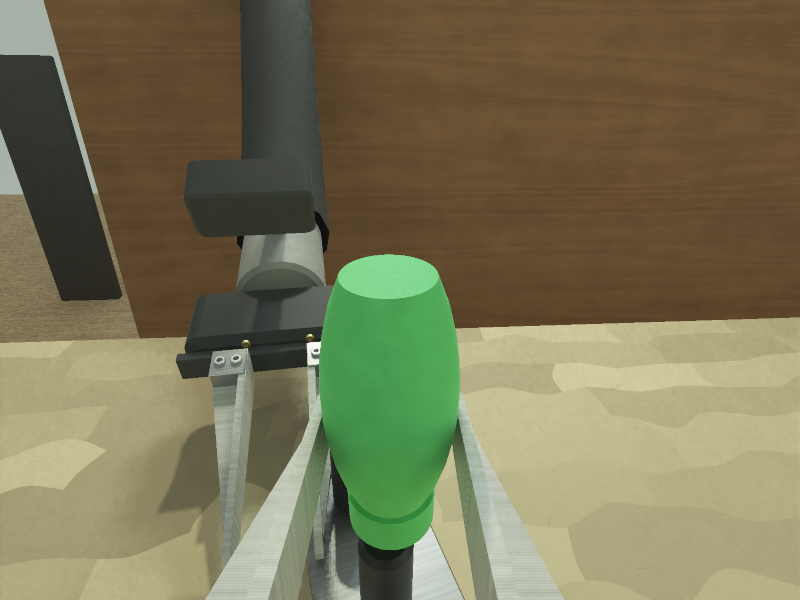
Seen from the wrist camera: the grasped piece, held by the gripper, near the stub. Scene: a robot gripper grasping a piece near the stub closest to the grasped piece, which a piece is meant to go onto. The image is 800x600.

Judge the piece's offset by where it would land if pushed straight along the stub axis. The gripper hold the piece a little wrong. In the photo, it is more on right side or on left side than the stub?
Right side
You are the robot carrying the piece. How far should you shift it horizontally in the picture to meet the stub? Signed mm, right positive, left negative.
-1.9 mm
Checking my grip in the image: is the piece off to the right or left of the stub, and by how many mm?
Right, 1.9 mm
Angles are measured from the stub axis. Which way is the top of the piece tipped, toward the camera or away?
toward
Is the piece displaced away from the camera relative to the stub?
Yes
